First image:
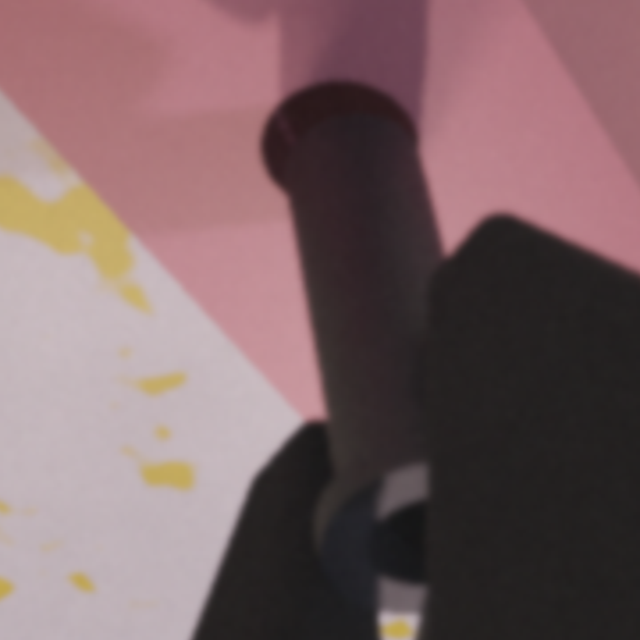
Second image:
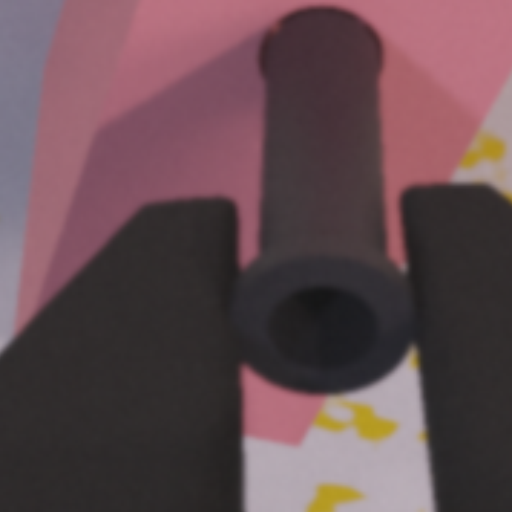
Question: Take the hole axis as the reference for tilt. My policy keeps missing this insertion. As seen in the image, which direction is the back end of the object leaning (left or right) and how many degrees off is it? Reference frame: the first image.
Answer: Right, 5.5 degrees
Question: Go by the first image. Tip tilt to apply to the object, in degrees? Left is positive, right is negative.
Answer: -5.5°
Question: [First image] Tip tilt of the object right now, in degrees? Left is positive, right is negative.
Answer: +5.5°
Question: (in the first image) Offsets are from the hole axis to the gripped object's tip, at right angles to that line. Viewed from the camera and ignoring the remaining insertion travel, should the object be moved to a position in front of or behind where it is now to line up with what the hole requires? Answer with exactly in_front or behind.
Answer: in_front
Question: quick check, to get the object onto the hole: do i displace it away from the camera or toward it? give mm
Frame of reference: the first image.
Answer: toward the camera, 0.7 mm
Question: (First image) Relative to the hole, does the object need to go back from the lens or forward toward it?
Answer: Forward toward the lens, 0.7 mm.
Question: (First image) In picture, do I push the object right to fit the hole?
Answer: No
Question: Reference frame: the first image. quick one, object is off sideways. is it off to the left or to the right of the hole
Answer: to the right
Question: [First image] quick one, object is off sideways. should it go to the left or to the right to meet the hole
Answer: to the left
